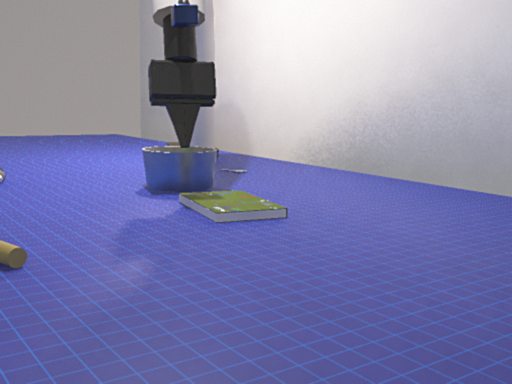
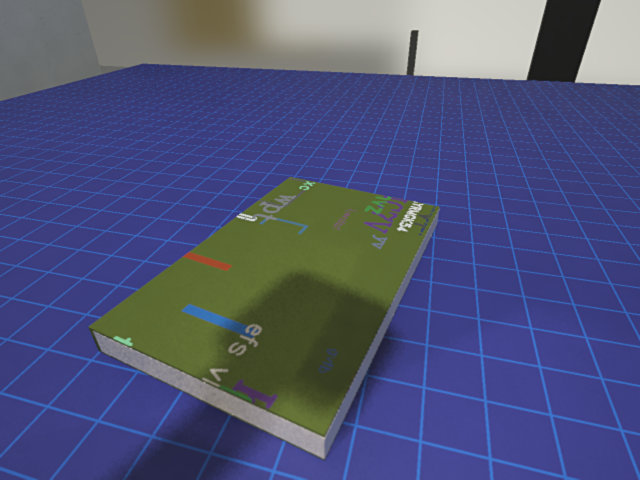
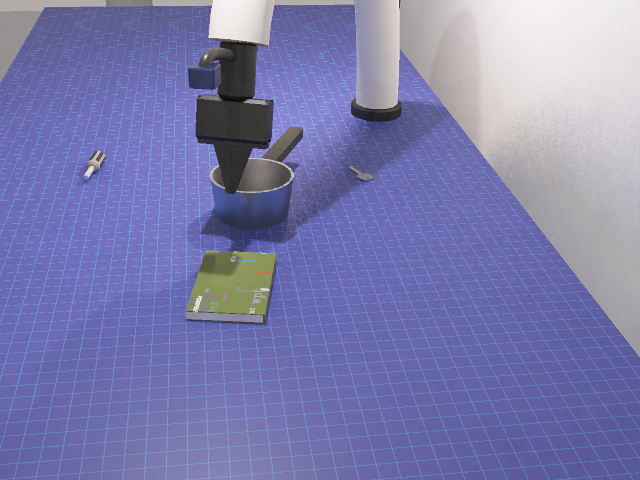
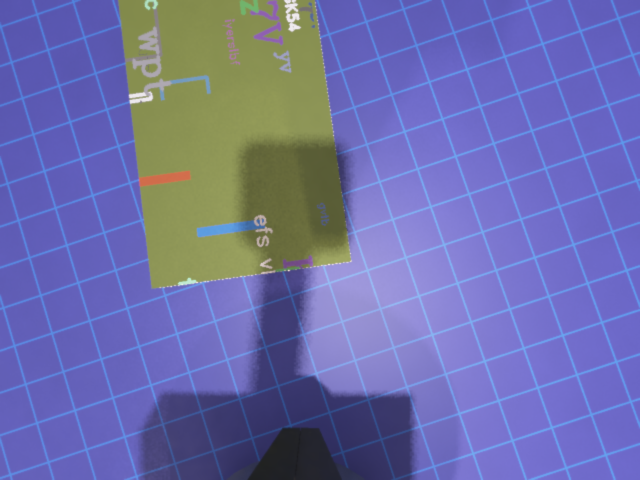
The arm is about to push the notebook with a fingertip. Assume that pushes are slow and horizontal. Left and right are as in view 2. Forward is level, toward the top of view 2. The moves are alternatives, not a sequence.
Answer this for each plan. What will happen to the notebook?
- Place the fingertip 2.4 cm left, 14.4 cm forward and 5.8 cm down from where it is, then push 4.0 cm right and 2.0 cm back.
It slides along with almost no turn.
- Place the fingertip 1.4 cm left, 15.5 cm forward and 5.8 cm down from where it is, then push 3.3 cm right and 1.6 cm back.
It slides, and turns clockwise by about 5° (seen from above).
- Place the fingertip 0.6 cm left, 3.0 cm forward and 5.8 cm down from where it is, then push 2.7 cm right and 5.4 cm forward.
It slides along with almost no turn.
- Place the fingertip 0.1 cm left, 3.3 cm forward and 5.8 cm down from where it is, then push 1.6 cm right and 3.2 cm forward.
It slides along with almost no turn.
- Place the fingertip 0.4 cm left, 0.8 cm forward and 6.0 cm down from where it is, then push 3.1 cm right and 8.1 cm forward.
It slides along with almost no turn.
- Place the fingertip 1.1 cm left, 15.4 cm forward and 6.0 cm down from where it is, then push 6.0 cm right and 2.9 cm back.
It slides, and turns clockwise by about 20° (seen from above).
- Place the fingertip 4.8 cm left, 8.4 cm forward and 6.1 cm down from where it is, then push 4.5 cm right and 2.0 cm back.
It slides, and turns counterclockwise by about 20° (seen from above).
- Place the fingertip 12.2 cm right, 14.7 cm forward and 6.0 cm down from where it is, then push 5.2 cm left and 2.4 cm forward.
It slides, and turns counterclockwise by about 25° (seen from above).
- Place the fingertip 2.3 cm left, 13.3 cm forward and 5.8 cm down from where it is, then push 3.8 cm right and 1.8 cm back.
It slides, and turns counterclockwise by about 5° (seen from above).
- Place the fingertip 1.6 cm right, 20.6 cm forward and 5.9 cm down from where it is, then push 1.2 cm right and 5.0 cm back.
It slides, and turns clockwise by about 10° (seen from above).
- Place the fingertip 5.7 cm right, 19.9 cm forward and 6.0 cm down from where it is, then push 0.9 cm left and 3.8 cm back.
It slides along with almost no turn.
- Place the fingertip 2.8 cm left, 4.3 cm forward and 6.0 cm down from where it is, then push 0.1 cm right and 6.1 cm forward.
It slides, and turns clockwise by about 20° (seen from above).
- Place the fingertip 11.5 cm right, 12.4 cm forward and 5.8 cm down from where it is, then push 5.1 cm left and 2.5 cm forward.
It slides, and turns counterclockwise by about 20° (seen from above).
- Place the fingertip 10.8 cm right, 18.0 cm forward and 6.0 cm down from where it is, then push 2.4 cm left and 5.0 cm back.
It slides, and turns clockwise by about 15° (seen from above).
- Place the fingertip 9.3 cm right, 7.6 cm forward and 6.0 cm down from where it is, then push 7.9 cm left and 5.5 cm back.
It slides, and turns clockwise by about 10° (seen from above).
